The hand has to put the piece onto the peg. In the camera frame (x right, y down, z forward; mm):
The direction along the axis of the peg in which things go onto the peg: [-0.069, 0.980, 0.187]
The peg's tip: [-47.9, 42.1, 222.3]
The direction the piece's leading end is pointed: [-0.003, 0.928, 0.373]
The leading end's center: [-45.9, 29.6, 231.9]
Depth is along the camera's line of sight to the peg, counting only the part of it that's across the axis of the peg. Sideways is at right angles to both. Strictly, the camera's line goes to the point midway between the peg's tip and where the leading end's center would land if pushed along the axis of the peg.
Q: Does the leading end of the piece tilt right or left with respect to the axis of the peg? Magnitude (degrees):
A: right, 5.7°
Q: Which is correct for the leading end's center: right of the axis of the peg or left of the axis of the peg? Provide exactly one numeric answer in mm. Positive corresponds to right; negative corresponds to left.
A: 3.5
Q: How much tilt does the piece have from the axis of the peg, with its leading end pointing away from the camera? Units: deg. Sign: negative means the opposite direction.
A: 10.2
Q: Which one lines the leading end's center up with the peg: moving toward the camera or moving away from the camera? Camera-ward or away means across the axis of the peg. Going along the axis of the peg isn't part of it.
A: toward
